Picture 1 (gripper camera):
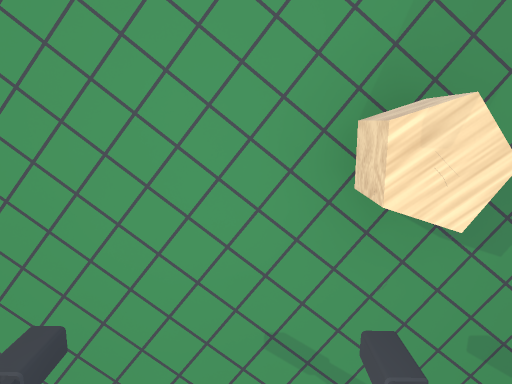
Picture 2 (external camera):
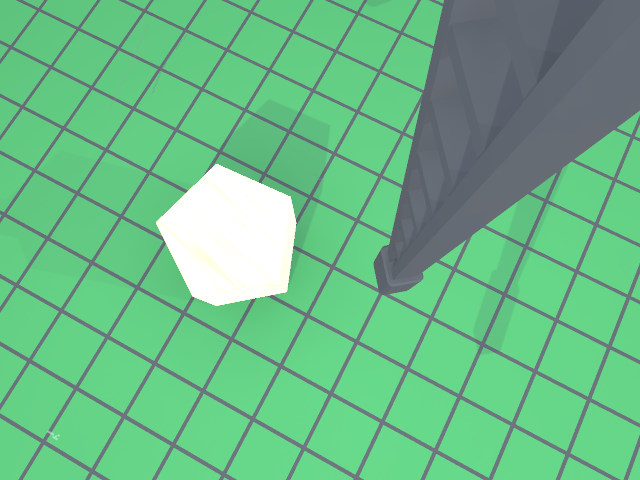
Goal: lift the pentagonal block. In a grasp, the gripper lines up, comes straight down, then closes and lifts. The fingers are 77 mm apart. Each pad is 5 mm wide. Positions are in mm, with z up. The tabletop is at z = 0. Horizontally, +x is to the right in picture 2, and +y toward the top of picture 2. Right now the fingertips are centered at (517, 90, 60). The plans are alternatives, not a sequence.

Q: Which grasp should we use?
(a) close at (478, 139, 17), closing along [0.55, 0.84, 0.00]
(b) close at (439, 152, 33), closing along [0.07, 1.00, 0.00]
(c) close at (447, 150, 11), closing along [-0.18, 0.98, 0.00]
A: (c)

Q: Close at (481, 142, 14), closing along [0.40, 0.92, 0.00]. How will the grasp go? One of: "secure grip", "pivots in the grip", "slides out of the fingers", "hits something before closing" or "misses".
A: slides out of the fingers

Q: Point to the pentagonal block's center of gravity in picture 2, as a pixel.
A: (236, 242)

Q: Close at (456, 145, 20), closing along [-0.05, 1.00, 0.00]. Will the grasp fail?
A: No.

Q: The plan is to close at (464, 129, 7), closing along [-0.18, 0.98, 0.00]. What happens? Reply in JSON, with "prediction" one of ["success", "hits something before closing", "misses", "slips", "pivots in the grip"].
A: {"prediction": "hits something before closing"}

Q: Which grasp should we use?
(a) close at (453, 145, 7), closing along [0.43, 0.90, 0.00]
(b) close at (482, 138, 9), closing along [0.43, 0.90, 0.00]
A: (a)

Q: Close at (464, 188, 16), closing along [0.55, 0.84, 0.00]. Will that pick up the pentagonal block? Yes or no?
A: No

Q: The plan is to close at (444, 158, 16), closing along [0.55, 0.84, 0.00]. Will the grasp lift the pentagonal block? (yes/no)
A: yes

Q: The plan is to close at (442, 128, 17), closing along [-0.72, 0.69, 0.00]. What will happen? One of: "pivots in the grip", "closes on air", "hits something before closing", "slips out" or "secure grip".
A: closes on air

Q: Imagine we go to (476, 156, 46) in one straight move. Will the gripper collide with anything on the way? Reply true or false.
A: false

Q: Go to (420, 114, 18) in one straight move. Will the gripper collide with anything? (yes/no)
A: yes

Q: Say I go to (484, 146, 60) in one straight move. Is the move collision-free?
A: Yes.

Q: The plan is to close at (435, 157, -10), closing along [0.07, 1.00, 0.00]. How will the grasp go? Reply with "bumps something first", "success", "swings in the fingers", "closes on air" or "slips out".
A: bumps something first
